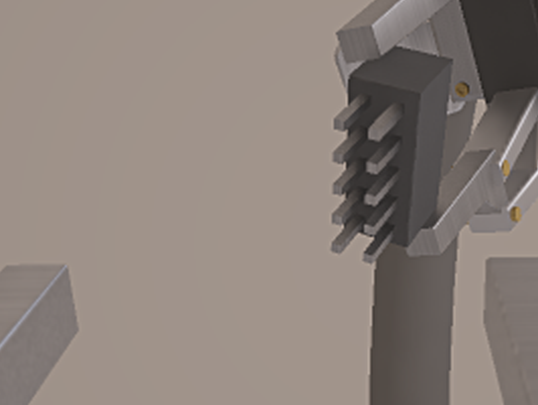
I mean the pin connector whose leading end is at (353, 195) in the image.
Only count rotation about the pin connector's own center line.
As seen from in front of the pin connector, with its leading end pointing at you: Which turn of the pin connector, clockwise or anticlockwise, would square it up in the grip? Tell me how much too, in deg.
anticlockwise, 22°

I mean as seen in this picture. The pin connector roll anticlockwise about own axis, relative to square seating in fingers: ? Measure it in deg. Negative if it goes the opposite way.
-22

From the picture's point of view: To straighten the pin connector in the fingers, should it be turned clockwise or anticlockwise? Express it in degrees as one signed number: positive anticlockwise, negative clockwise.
22

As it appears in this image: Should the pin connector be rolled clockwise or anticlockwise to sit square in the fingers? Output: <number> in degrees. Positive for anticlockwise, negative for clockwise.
22
